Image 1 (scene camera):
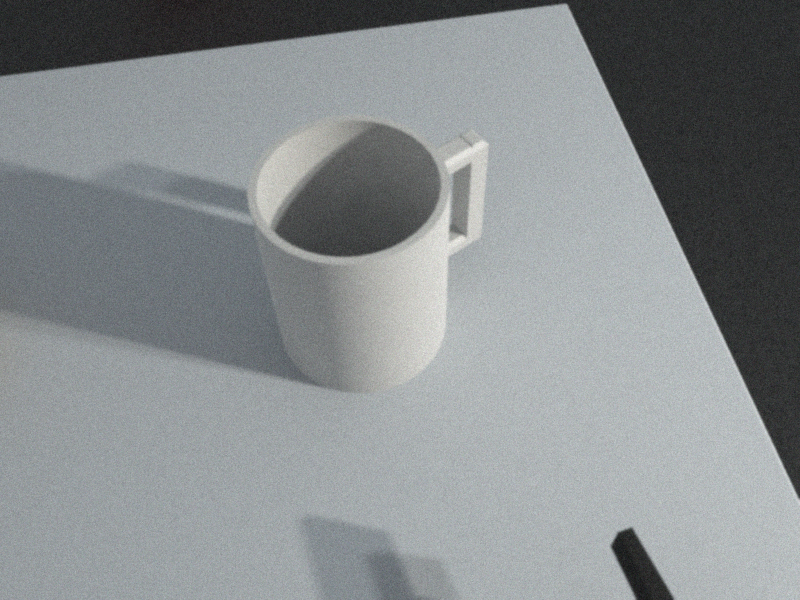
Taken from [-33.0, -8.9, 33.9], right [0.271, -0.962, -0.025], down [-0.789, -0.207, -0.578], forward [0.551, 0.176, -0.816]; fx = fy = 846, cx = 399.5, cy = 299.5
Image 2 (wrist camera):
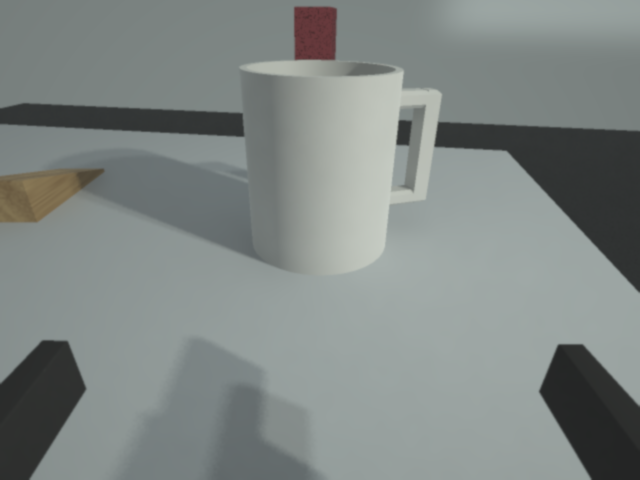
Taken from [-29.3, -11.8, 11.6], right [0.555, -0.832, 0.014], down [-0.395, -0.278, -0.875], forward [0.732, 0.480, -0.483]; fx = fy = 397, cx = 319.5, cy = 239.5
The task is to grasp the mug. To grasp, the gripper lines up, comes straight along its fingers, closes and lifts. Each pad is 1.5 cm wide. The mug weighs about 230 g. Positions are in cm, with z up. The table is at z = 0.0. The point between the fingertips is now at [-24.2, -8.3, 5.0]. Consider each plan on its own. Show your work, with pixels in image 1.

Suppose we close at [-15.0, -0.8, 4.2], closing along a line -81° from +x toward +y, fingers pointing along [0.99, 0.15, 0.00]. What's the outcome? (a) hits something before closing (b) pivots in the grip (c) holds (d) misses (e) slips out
Open fingertips: [229, 321] and [468, 342]
Their height above the table: 4.2 cm
Way in: clear.
The fingers overlap it by 0.6 cm from their tips.
They meet a corner or a slope.
That's too steep for friction to hold.
Answer: e

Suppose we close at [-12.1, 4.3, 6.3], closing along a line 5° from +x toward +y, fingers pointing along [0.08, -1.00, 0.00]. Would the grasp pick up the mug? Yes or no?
Open fingertips: [214, 323] and [283, 143]
Their height above the table: 6.3 cm
Way in: clear.
Between the pads: nothing. They close 0.5 cm short of it.
Answer: No
